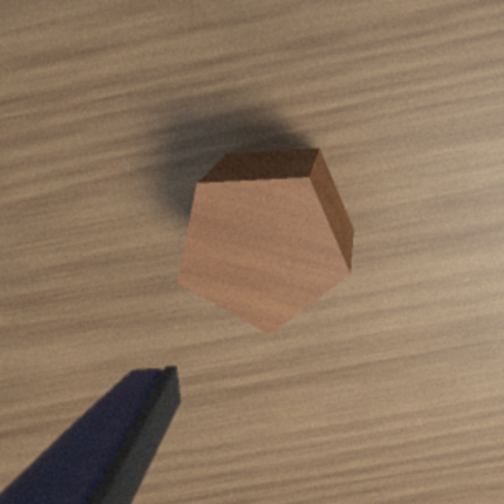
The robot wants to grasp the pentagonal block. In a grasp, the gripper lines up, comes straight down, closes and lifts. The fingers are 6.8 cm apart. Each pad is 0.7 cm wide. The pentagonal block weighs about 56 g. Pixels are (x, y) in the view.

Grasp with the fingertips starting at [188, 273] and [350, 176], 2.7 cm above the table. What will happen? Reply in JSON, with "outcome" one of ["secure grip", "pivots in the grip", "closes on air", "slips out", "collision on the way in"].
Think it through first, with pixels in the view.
Way in: clear.
The fingers overlap it by 1.6 cm from their tips.
Width at the pads: 5.4 cm
Once gripped, the pads press on it about 5° from head-on.
Weight: about 56 g
Center of mass: [271, 229], 0.4 cm horizontally from the middle of where it's gripped
The pads can hold that.
Answer: {"outcome": "secure grip"}
